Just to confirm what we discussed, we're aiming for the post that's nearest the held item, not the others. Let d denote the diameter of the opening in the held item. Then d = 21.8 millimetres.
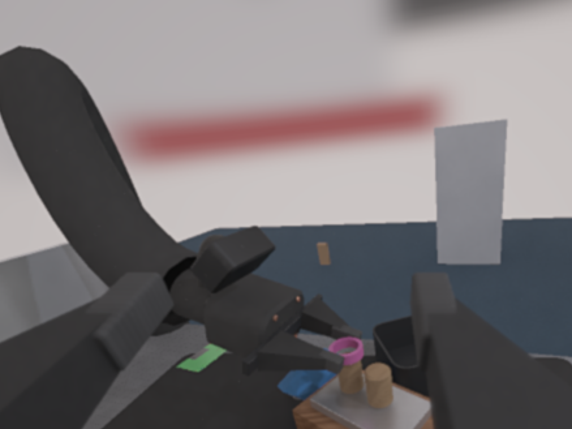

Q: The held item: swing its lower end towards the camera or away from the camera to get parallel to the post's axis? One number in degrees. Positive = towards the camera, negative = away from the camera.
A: 0
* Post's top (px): (347, 358)
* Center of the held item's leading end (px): (347, 355)
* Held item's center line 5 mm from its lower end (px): (346, 350)
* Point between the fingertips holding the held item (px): (351, 351)
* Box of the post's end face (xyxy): [337, 352, 357, 364]
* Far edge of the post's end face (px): (346, 352)
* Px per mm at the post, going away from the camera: 0.7
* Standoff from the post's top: 3.0 mm
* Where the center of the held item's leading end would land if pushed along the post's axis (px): (347, 358)
